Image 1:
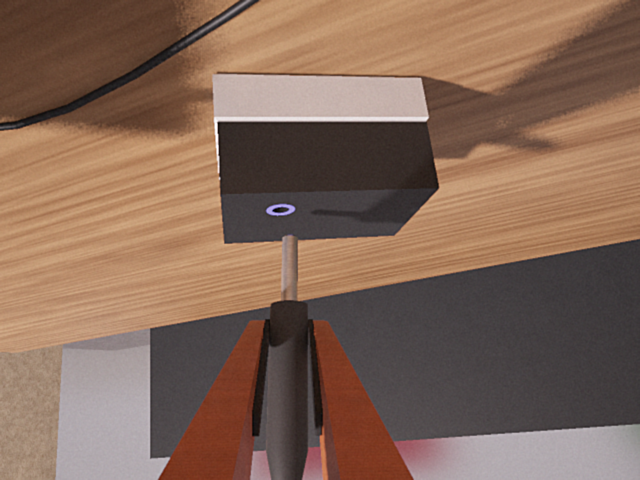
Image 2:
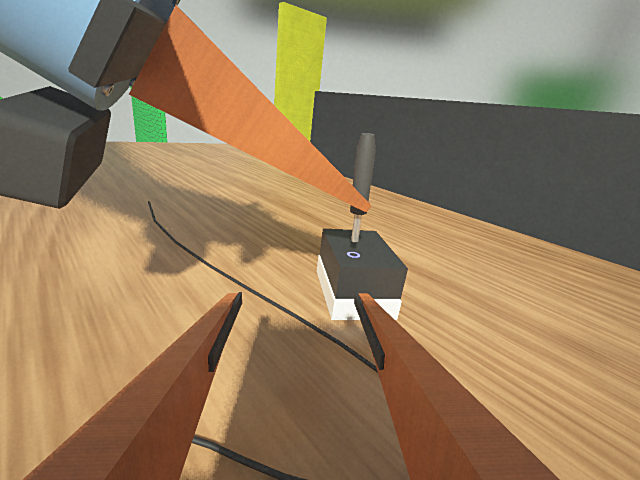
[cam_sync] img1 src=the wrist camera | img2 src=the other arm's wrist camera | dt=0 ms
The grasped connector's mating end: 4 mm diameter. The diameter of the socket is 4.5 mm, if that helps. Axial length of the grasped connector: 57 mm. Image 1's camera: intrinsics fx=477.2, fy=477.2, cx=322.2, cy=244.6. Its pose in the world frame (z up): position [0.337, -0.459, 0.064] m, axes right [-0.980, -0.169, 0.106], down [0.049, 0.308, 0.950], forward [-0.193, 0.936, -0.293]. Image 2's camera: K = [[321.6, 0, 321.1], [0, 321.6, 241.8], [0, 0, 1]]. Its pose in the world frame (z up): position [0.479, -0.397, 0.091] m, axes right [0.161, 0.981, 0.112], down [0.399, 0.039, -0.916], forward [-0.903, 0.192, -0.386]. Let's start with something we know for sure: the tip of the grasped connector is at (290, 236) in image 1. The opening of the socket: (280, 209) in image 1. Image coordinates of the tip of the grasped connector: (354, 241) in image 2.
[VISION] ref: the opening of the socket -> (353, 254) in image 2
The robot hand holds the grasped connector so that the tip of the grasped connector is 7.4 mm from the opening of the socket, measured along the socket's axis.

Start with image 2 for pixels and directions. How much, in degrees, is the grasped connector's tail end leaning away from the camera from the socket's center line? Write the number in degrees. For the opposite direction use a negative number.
-7
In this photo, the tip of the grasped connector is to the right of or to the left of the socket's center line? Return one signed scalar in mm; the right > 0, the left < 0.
-1
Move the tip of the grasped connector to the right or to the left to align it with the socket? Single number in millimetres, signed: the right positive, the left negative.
+1
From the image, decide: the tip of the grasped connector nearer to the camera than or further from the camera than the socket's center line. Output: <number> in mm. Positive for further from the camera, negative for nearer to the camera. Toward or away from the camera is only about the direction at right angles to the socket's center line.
+2
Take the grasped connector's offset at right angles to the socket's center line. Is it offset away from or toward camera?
Away
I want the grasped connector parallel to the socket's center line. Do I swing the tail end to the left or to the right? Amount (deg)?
Right, 2 degrees
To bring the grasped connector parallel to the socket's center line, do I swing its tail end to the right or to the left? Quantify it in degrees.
Right, 2 degrees
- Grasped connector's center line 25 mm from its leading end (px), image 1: (288, 334)
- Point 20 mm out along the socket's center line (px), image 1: (287, 285)
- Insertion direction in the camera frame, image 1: [-0.11, -0.95, 0.29]
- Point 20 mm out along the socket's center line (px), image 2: (359, 220)
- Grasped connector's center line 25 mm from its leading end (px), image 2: (359, 199)
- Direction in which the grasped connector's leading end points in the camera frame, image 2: [-0.06, 0.87, 0.49]
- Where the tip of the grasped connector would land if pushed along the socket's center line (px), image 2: (352, 253)
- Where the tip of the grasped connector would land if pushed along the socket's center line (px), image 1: (287, 209)
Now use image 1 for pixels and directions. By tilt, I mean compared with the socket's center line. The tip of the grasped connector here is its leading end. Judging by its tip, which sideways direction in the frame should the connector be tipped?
Left
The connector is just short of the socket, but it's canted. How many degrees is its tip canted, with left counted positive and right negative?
-6°
